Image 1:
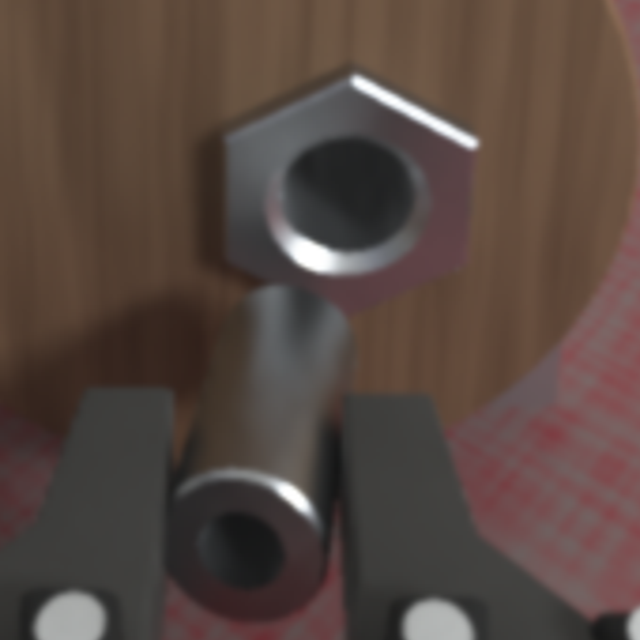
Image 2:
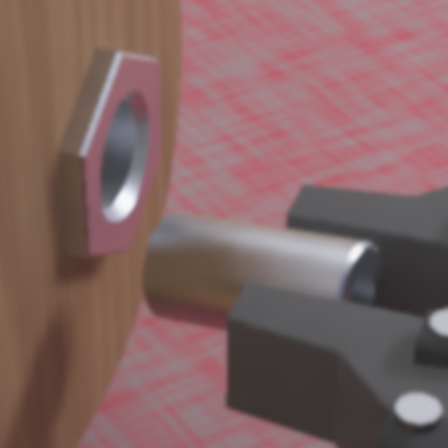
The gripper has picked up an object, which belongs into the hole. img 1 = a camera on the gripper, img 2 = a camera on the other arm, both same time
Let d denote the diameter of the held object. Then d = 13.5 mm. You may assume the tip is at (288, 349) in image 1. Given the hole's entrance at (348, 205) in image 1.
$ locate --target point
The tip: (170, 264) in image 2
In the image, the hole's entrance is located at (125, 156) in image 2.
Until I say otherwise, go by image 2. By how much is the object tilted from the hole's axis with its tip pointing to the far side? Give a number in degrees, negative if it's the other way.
11

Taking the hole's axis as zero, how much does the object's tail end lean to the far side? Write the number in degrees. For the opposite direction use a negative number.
-11

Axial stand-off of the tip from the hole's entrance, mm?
8 mm

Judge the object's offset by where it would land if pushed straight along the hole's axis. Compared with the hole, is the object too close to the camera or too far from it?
Too far

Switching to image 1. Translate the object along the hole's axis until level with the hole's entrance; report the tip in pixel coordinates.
(287, 292)

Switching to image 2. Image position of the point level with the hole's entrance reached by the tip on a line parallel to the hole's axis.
(111, 252)

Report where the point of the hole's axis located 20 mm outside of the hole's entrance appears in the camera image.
(279, 184)

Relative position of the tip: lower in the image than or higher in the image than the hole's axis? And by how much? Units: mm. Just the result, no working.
lower, 12 mm

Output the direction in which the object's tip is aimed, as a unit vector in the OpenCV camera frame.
[-0.87, -0.18, 0.47]

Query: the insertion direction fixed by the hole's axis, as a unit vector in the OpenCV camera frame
[-0.94, -0.20, 0.28]

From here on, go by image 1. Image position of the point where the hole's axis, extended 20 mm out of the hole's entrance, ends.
(360, 351)

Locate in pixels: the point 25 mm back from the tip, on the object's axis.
(243, 543)

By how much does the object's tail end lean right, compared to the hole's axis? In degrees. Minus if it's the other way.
-8

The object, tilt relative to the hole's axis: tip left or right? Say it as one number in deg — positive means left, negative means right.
-8
